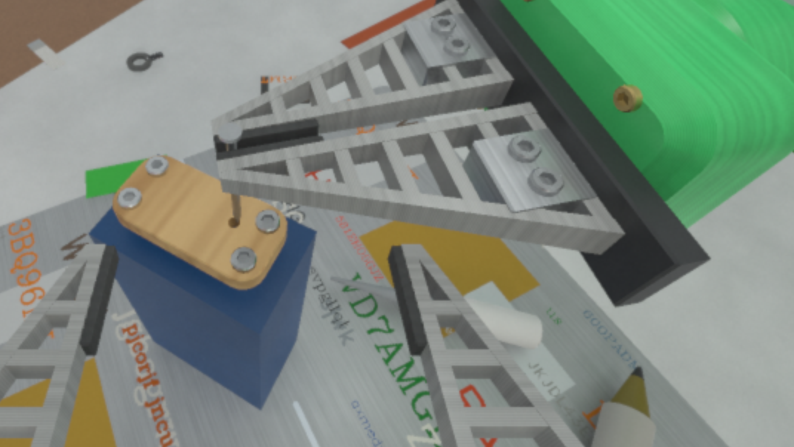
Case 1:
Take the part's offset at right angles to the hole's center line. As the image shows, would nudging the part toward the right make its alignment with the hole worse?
Yes
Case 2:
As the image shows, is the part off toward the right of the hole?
Yes
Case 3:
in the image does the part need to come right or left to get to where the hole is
left
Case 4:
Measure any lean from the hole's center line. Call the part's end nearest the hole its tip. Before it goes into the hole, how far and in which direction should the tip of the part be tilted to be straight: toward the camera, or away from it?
4° away from the camera
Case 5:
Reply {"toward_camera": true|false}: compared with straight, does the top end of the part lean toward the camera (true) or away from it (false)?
{"toward_camera": false}
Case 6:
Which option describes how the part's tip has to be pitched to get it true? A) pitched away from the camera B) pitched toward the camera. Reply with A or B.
A
